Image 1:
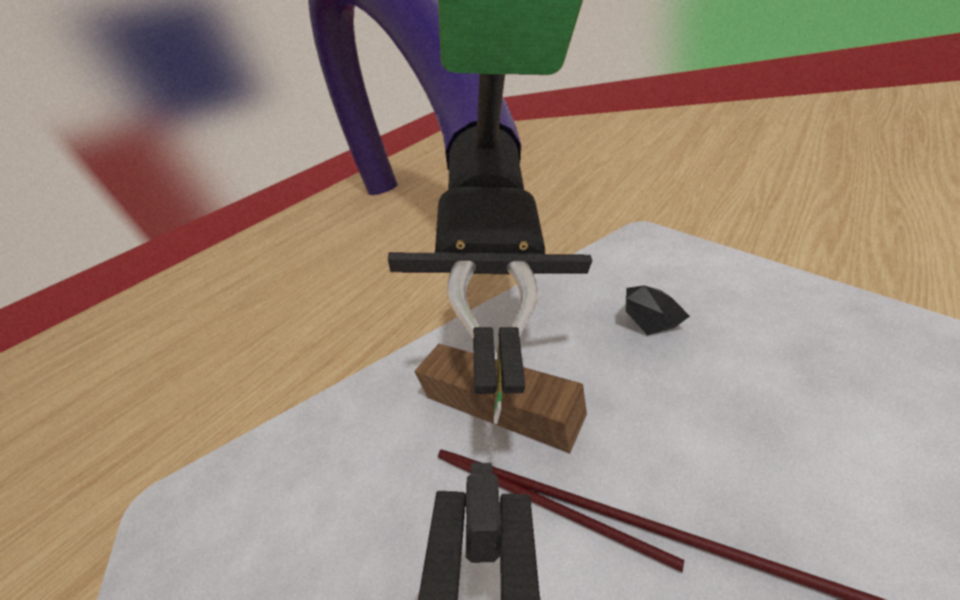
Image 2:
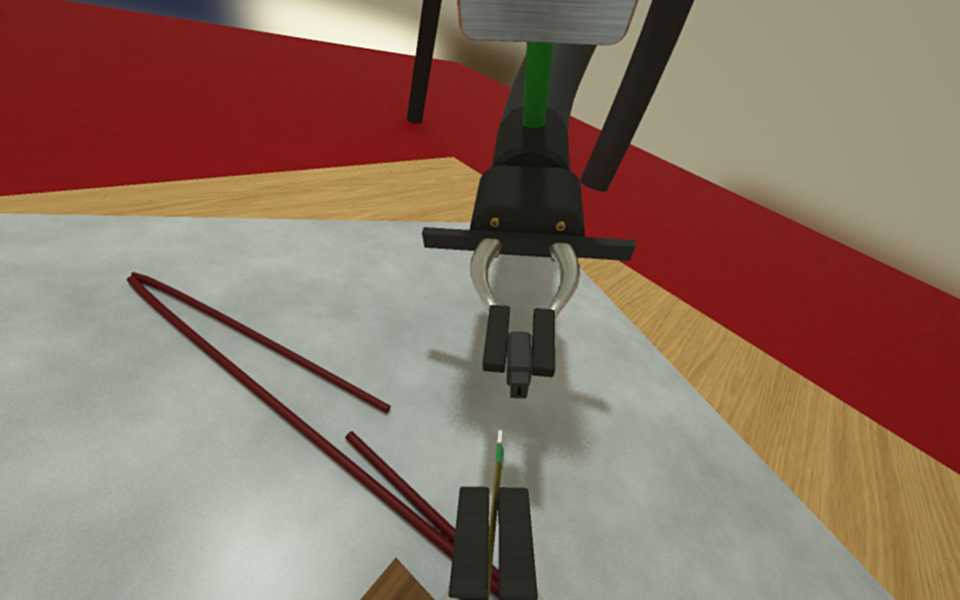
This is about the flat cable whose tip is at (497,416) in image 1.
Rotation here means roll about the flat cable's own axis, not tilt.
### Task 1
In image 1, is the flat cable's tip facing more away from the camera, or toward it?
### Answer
Toward
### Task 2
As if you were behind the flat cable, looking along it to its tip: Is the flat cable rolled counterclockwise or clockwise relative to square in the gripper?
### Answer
Counterclockwise
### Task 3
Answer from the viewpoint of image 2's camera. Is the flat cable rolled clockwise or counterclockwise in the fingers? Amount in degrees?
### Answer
Counterclockwise, 10°
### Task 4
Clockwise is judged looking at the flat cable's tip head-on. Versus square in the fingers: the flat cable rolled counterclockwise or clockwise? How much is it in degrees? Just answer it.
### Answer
Clockwise, 10°
